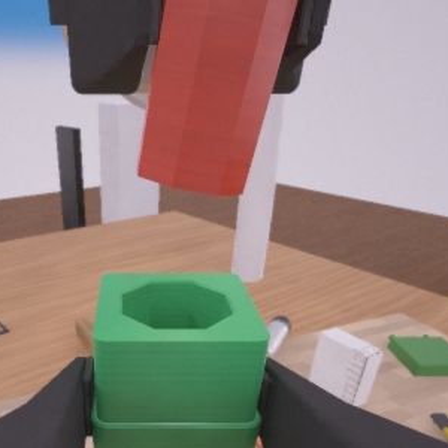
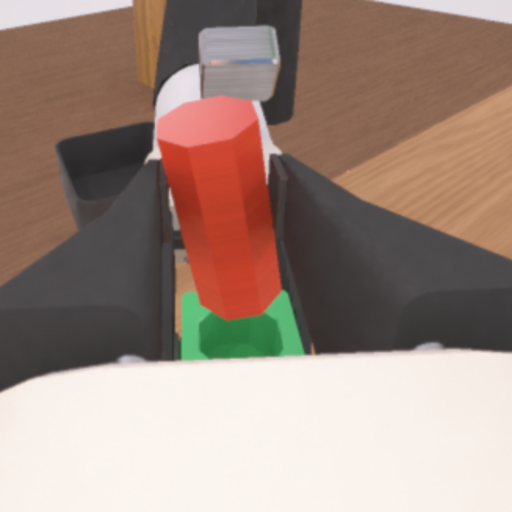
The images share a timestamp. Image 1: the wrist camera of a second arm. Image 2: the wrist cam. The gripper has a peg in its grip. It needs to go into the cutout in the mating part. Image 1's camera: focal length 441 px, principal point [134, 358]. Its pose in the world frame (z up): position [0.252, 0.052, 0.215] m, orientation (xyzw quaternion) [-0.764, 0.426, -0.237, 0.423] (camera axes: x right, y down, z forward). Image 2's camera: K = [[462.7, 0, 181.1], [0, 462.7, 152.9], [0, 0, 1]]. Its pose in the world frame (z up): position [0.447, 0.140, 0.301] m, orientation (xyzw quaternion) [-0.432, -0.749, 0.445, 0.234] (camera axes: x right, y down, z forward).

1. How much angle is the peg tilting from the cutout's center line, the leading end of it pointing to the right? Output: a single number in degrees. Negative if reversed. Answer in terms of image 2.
9

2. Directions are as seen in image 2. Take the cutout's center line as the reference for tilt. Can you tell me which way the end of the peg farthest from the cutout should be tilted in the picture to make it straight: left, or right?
Right

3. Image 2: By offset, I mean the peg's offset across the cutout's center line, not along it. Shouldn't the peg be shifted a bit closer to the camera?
No

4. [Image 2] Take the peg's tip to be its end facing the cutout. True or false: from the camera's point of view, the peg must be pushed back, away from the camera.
True

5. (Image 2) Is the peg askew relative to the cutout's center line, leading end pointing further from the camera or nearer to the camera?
Further

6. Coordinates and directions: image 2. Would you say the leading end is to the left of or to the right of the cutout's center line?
Left
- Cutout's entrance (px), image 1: [175, 301]
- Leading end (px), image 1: [187, 181]
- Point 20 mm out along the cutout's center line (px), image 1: [179, 224]
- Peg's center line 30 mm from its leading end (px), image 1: [222, 24]
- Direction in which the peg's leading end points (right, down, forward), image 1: [-0.17, 0.84, 0.51]
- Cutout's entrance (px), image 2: [240, 334]
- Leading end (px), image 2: [238, 285]
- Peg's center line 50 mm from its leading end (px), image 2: [210, 145]
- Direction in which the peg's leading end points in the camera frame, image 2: [0.20, 0.85, 0.50]
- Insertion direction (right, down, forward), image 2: [0.03, 0.87, 0.49]
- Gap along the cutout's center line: 2.85 cm
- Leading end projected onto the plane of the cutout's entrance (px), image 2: [236, 347]
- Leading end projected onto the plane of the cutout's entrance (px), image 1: [181, 293]

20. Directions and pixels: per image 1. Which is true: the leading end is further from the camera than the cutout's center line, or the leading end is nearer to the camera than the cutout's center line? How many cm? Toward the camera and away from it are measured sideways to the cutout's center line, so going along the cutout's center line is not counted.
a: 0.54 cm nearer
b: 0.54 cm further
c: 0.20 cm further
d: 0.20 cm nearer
b

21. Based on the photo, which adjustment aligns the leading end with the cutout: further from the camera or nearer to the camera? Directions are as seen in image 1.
Nearer
